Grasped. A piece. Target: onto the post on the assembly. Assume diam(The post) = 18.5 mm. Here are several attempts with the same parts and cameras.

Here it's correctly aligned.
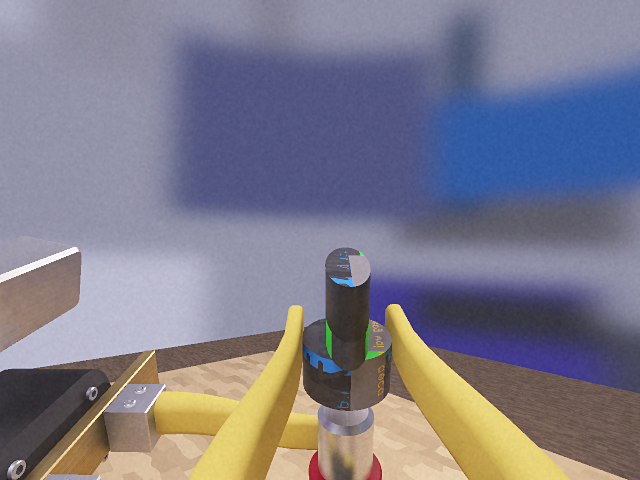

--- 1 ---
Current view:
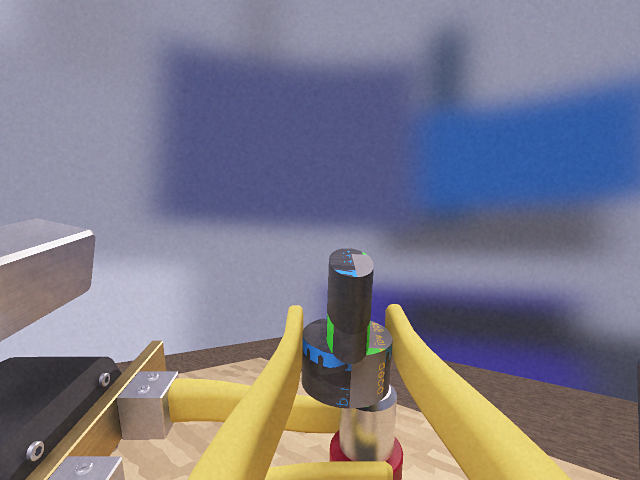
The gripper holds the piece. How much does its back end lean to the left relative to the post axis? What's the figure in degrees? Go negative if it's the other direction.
-1
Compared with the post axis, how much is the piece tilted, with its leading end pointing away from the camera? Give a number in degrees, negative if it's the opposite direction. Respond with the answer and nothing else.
-3
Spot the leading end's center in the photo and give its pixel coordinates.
[344, 381]
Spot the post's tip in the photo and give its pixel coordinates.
[368, 387]

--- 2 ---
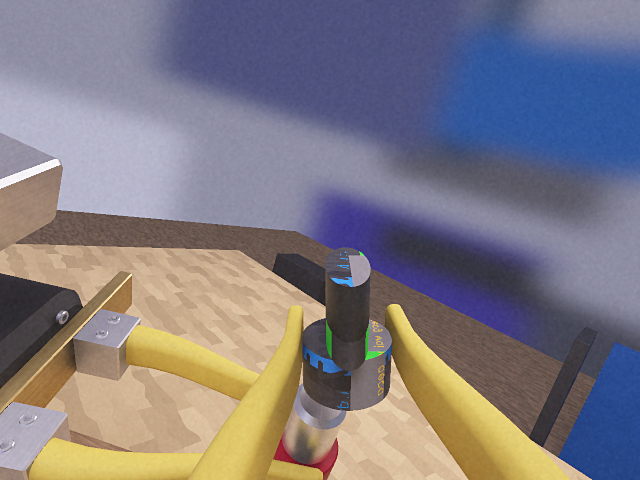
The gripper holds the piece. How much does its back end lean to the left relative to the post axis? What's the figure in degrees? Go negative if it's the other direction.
18
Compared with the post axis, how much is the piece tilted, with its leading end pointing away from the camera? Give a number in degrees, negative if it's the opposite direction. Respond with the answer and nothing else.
-9
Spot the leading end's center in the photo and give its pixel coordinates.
[346, 381]
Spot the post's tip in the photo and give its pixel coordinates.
[321, 399]
